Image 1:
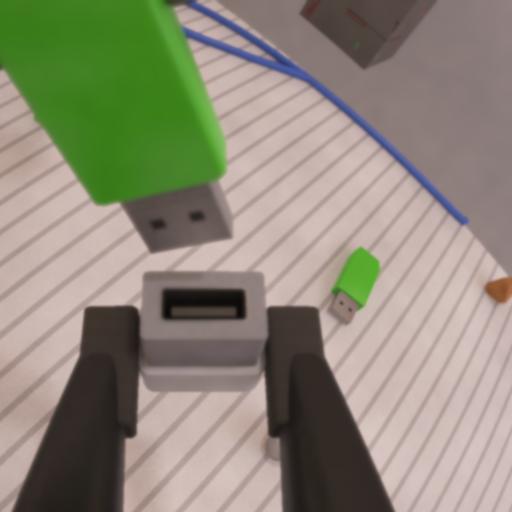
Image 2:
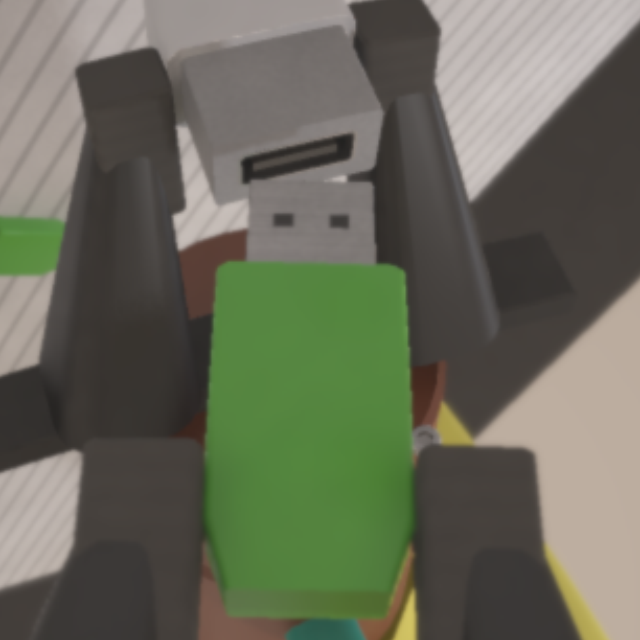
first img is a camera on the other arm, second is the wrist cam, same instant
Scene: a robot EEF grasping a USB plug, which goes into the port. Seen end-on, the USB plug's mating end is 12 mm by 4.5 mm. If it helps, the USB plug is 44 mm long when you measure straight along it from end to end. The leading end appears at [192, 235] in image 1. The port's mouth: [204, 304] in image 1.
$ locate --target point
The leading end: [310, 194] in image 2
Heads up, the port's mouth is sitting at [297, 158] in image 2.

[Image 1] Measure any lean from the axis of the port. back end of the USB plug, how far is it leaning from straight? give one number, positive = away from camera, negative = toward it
+9°

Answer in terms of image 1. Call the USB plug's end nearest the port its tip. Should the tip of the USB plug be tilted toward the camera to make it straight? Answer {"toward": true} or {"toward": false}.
{"toward": false}

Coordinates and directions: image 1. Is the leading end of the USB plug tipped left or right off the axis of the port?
Right

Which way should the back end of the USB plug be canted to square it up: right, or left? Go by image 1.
It should be canted right.

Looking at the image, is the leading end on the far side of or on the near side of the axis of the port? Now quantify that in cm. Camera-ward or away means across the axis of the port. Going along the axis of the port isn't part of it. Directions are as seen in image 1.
0.63 cm to the far side

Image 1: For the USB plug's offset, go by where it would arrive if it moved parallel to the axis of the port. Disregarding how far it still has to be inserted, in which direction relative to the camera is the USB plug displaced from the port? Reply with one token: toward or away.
away
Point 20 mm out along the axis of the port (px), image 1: [208, 232]
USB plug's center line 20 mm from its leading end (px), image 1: [135, 125]
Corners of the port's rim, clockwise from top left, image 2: [240, 157], [355, 131], [351, 159], [241, 185]
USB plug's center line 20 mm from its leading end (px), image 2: [309, 354]
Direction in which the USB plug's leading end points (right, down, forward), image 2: [0.00, -0.91, 0.41]
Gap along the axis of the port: 0.91 cm
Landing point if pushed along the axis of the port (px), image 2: [283, 126]
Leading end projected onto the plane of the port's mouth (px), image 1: [191, 266]

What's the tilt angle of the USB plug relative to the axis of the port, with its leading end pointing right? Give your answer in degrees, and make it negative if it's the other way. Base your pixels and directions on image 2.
16

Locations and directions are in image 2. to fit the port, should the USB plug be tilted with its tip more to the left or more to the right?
left

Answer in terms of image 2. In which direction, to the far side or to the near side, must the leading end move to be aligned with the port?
Far side

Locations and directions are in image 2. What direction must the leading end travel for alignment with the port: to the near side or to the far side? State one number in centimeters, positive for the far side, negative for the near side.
0.66
